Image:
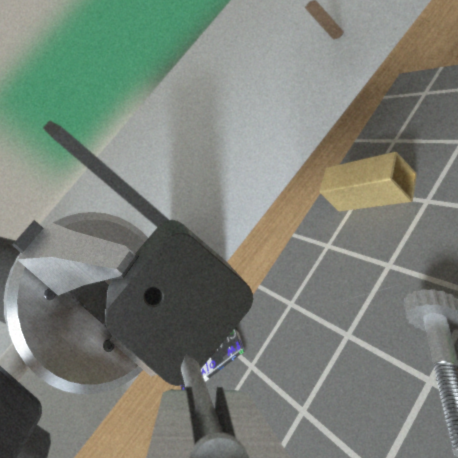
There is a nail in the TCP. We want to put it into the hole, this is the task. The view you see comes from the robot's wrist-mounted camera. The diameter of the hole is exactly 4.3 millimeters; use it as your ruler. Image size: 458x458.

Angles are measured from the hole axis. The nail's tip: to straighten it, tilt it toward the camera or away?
Toward, by 2°.
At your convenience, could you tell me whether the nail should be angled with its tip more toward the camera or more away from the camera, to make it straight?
Toward
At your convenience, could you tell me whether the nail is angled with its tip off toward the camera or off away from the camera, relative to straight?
Away
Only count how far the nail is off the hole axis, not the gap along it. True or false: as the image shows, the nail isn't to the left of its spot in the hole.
True
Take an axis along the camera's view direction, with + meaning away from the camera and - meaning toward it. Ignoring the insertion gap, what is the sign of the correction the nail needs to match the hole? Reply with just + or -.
-
